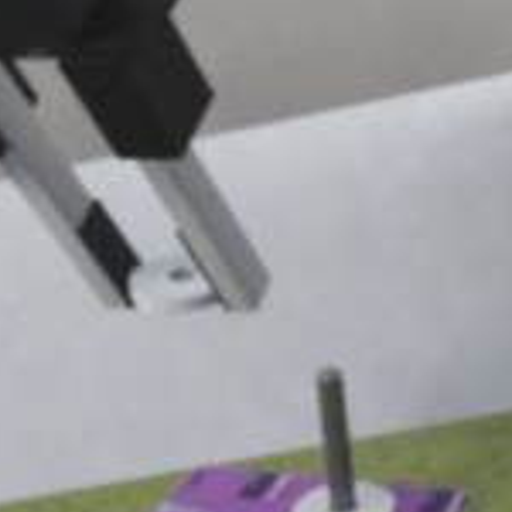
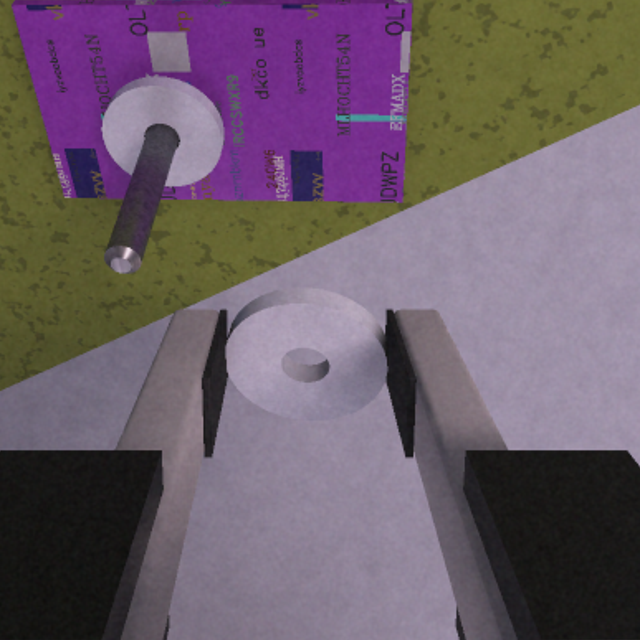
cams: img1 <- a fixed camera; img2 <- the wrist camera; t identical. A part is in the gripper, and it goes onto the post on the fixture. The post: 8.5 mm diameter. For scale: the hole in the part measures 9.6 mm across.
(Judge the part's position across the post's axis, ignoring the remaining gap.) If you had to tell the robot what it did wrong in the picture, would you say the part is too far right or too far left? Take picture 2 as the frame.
I'd say it's too far right.
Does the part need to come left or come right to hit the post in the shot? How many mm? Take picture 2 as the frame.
Left, 42.4 mm
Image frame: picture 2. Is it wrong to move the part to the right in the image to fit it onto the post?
Yes
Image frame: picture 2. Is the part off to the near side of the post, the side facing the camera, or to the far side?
near
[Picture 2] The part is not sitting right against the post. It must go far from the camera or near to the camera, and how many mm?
Far from the camera, by 12.2 mm.
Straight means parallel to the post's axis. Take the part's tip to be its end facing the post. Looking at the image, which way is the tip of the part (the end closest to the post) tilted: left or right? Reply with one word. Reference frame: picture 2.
right
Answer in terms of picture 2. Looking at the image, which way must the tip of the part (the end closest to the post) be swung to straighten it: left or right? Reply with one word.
left
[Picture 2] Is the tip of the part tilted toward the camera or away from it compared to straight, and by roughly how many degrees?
Away from the camera, 3°
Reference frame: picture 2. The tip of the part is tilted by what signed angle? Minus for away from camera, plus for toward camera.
-3°
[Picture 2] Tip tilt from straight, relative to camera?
3° away from the camera.
